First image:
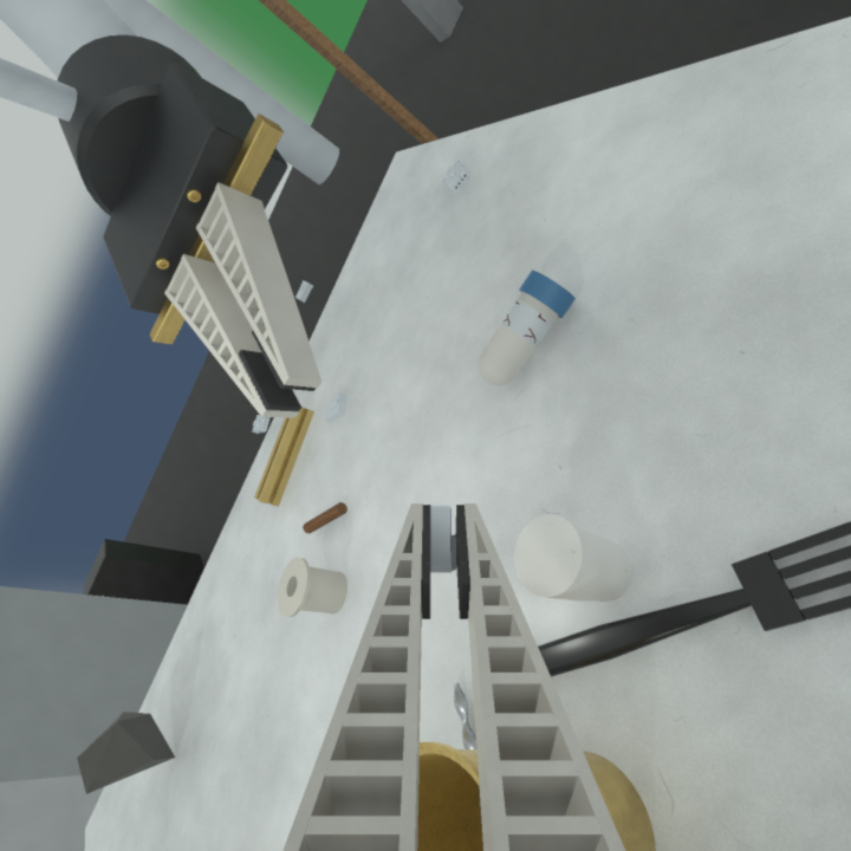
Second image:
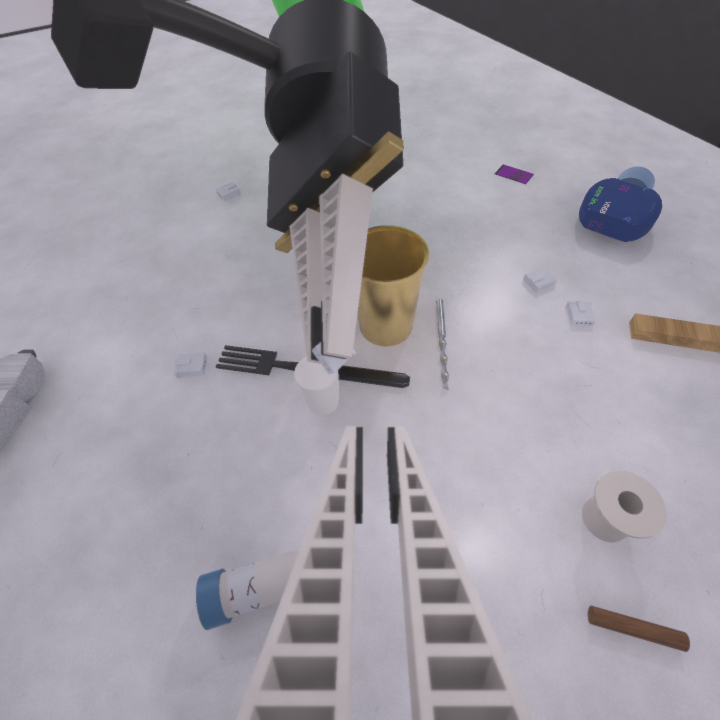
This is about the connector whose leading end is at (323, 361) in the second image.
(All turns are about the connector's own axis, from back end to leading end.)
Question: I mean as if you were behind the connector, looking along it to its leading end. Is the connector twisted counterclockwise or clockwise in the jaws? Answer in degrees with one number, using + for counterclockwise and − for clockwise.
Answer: 4
